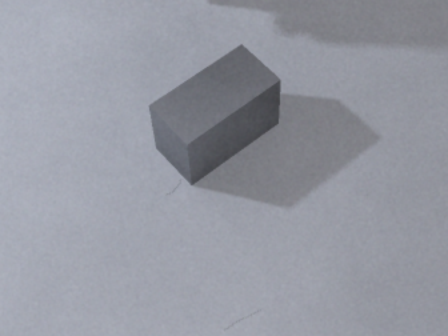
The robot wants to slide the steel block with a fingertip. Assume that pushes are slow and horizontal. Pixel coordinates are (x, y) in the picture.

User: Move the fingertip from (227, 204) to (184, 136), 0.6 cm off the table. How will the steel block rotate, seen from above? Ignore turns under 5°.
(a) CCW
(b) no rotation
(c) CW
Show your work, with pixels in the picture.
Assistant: In the picture, it goes mostly up.
The center of mass is at (216, 114). Projected to the push's height, it's at (217, 129).
The push's line passes left of the center of mass.
Pushing up, left of the center of mass, turns it clockwise.
Answer: c
